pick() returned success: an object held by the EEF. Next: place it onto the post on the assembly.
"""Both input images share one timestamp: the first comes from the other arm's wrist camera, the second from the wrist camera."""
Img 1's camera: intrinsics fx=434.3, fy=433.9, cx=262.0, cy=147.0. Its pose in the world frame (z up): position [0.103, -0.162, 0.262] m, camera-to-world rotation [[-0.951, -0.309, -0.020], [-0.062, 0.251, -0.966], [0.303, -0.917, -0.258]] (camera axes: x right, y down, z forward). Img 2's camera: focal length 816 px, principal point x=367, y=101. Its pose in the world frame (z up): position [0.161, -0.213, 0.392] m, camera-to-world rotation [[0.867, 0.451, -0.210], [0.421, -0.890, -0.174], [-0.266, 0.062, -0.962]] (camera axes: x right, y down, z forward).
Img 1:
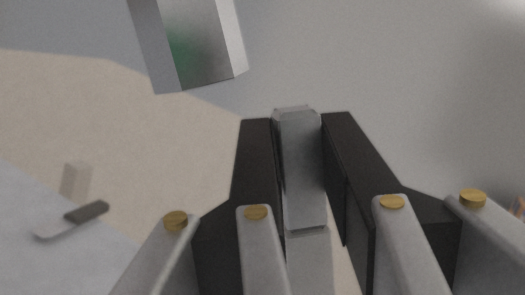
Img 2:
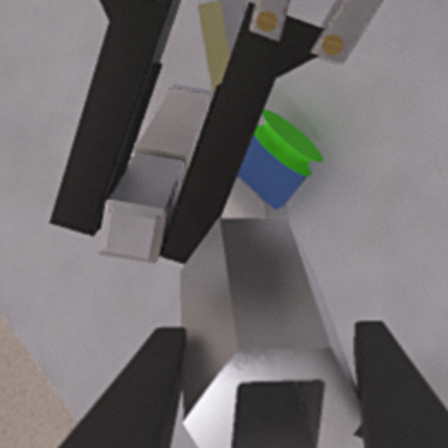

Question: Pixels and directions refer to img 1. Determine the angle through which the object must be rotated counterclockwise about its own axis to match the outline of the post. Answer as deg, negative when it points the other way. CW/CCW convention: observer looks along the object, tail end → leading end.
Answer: -6
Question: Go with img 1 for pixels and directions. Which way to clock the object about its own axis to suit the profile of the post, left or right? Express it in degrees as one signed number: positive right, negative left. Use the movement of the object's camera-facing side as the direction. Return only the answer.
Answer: -6
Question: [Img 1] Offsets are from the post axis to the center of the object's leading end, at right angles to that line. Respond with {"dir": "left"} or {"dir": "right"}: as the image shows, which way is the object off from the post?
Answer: {"dir": "left"}
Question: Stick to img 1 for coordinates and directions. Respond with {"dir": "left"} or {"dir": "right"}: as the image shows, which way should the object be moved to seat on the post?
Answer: {"dir": "right"}
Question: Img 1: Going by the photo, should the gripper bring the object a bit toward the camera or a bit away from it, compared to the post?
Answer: A bit away from the camera, 3.9 mm.
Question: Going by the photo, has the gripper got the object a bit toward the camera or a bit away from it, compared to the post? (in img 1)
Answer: A bit toward the camera, 3.9 mm.
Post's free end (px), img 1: x=294, y=108
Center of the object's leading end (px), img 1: x=203, y=82
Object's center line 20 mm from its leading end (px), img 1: x=183, y=9
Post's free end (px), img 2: x=130, y=235
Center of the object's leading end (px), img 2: x=248, y=271
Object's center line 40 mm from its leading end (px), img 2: x=272, y=390
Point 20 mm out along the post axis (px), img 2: x=111, y=278
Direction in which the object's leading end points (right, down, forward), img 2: [-0.23, -0.26, 0.94]
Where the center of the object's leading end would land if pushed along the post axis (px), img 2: x=250, y=250
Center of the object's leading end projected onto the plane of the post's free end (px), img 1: x=208, y=120
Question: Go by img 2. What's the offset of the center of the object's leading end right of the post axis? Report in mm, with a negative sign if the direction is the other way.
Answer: 25.1
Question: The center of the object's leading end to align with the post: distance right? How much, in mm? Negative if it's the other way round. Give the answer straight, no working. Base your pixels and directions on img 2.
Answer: -25.1
